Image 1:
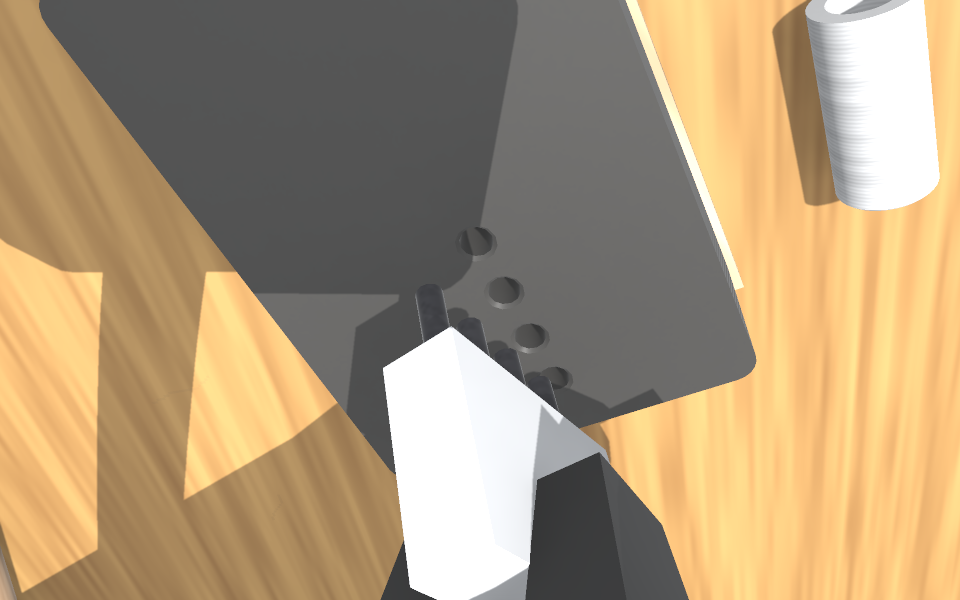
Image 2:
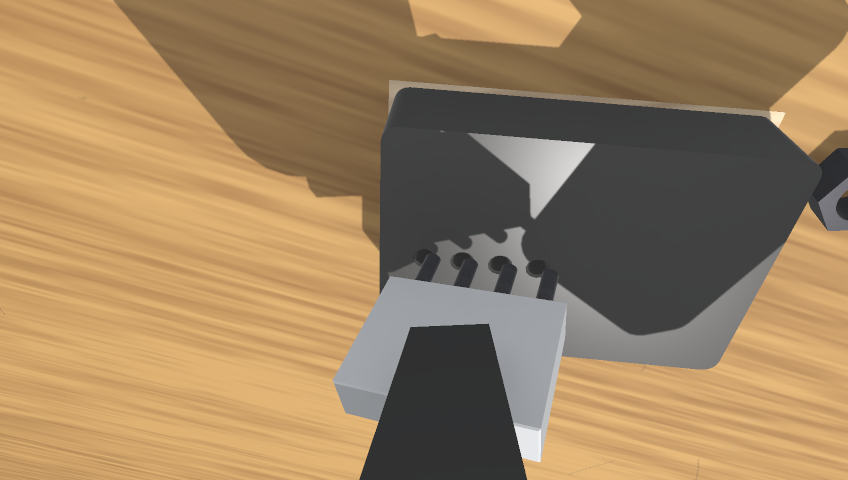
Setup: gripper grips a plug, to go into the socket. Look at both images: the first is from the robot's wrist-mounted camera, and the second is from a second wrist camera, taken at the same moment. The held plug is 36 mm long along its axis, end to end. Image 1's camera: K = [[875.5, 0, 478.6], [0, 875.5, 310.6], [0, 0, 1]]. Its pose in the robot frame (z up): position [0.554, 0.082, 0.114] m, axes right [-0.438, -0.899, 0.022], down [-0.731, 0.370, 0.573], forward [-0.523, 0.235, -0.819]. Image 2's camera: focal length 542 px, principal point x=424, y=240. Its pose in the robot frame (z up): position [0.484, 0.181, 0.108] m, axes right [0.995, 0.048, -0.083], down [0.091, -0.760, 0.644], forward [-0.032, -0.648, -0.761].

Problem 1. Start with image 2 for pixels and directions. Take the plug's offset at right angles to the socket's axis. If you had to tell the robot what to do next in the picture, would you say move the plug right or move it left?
I'd say move it left.

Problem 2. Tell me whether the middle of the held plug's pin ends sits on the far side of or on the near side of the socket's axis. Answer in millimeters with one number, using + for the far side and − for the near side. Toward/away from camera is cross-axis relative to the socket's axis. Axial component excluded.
-3.1

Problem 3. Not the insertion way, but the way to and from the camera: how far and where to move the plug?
3.1 mm farther from the camera

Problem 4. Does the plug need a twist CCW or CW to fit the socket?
It needs a 10° twist CW.

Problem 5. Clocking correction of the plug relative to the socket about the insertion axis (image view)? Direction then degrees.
CW 10 deg

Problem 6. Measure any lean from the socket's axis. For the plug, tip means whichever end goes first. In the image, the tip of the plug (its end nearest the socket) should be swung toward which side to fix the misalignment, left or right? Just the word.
left

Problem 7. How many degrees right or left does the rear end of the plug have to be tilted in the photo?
15° right.

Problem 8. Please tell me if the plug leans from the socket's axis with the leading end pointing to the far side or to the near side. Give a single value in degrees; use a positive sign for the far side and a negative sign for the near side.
-5

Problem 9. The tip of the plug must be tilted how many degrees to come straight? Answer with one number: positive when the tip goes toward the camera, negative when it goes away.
-5°

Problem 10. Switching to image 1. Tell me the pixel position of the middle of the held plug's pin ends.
x=487, y=341

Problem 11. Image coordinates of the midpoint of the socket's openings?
x=517, y=316

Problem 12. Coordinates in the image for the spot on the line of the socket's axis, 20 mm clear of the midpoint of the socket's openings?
x=515, y=426

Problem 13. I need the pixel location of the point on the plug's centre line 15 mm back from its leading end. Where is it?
x=511, y=441

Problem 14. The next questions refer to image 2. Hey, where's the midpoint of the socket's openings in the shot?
x=481, y=263

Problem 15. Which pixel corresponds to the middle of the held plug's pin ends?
x=489, y=266

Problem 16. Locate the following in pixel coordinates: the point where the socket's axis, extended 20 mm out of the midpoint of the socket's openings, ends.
x=481, y=331

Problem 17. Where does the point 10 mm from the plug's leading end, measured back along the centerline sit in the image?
x=476, y=302

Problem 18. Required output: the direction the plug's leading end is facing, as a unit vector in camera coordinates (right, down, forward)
[0.33, -0.63, 0.70]

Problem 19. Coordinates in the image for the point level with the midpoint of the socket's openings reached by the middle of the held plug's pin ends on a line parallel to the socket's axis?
x=489, y=251

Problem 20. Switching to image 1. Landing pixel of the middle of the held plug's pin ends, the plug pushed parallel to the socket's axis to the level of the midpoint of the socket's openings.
x=489, y=316
